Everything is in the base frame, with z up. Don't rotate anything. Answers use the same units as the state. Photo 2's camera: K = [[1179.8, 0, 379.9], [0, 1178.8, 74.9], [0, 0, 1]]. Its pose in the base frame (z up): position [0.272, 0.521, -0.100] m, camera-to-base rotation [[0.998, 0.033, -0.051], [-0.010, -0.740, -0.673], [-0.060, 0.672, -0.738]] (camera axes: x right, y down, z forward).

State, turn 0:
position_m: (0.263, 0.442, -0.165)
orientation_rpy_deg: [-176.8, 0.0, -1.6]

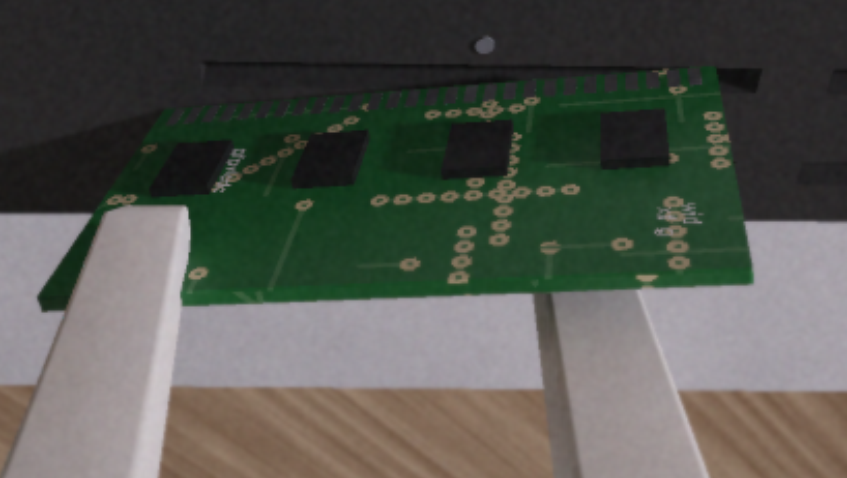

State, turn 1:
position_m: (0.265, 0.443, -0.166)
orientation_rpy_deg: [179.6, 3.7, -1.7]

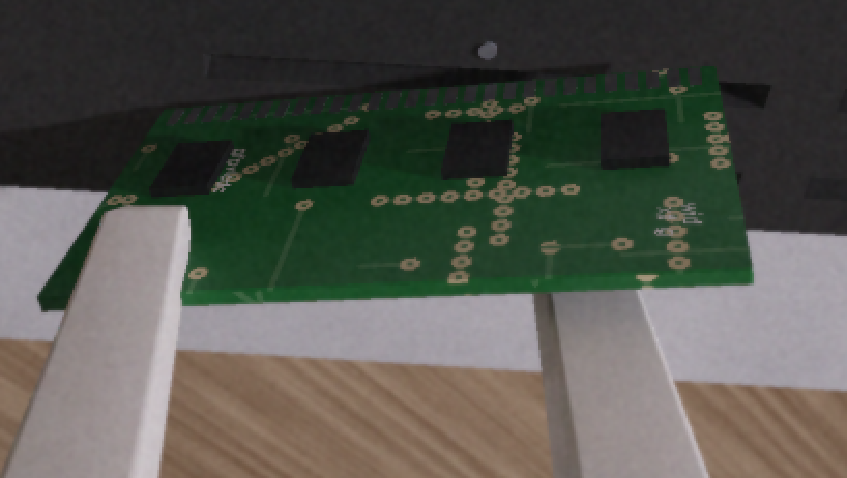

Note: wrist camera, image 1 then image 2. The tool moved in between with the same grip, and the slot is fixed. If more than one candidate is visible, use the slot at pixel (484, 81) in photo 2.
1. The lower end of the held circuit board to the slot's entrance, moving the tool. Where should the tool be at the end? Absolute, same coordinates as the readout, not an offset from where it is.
(0.271, 0.442, -0.170)
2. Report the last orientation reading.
[179.6, 3.7, -1.7]
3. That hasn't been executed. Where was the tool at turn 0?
(0.263, 0.442, -0.165)
